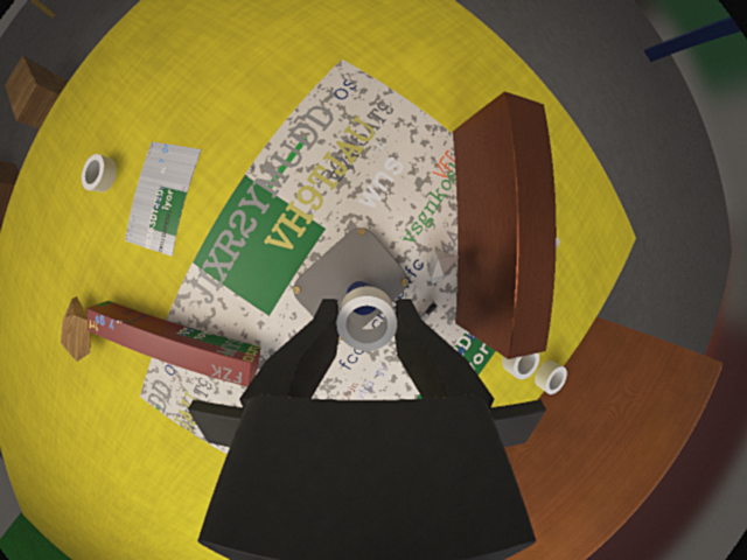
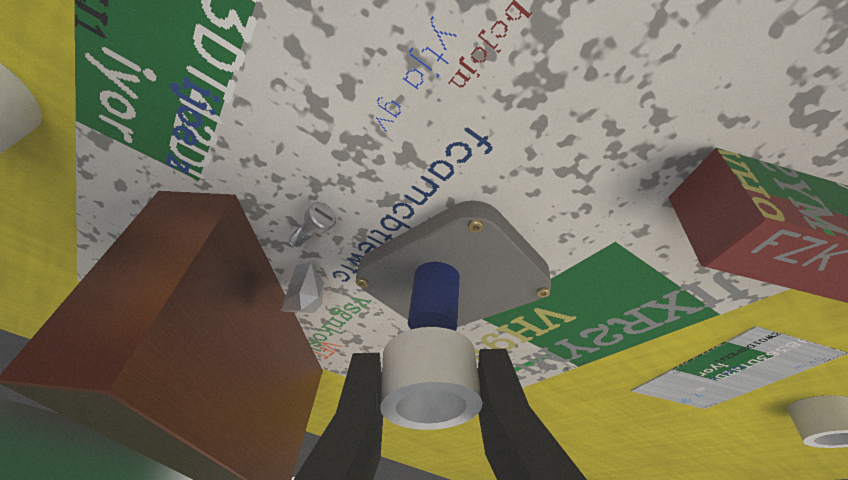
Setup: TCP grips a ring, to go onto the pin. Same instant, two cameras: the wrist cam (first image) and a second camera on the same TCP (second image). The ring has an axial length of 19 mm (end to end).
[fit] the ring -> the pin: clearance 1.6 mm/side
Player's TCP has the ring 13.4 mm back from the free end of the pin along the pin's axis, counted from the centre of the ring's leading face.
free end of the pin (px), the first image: (363, 301)
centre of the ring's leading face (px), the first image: (366, 312)
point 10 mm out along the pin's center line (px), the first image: (365, 304)
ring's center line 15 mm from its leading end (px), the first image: (366, 322)
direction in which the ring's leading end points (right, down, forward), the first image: [0.00, -0.26, 0.97]
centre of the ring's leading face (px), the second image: (428, 353)
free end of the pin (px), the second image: (432, 325)
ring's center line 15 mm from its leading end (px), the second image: (430, 395)
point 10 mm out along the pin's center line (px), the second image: (429, 350)
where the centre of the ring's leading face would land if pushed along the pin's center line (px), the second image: (432, 320)
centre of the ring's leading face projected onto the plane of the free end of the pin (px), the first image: (363, 306)
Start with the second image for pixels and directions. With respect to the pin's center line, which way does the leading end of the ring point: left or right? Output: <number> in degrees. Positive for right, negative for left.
-8
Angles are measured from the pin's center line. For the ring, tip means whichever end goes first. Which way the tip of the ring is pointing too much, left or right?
It points too much to the left.
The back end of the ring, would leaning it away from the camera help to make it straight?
Yes
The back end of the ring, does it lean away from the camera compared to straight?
No
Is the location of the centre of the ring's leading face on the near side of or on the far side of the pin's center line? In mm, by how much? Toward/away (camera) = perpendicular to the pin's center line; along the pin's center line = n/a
near side, 3.8 mm
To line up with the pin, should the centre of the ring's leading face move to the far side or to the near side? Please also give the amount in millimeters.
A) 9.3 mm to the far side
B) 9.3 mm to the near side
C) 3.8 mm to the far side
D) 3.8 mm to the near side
C
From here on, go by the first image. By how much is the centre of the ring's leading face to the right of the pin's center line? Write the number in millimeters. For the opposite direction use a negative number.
0.1
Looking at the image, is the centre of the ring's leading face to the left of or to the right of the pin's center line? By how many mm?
right, 0.1 mm
